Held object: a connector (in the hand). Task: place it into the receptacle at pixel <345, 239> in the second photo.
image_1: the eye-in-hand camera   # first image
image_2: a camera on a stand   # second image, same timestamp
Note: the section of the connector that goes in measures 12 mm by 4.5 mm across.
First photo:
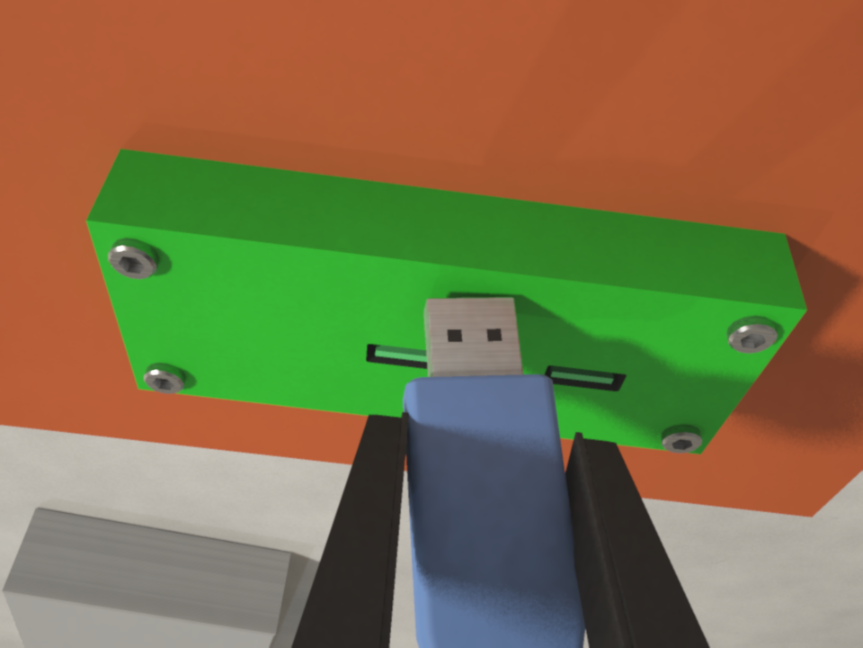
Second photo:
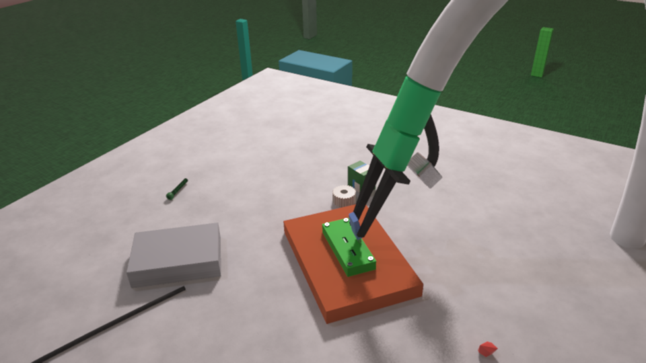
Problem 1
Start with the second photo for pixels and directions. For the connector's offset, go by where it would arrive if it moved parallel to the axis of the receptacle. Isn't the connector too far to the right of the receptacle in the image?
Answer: Yes
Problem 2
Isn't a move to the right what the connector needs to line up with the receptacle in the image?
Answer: No
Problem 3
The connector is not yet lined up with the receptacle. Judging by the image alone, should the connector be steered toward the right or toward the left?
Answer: Toward the left
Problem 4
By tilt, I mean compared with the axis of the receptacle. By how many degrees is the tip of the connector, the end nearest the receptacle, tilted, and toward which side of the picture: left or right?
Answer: 9° to the right
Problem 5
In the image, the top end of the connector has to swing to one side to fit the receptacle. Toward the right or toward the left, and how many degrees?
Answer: Toward the right, 9°
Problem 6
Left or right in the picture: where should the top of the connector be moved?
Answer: Right
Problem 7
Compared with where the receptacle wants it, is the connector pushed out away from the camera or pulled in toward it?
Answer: Pulled in
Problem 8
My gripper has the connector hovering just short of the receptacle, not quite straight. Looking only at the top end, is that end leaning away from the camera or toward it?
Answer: Toward the camera.
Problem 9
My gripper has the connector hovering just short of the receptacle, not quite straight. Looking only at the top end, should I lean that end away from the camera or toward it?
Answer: Away from the camera.
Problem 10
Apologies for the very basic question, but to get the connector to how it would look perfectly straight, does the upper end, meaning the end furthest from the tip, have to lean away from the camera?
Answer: Yes
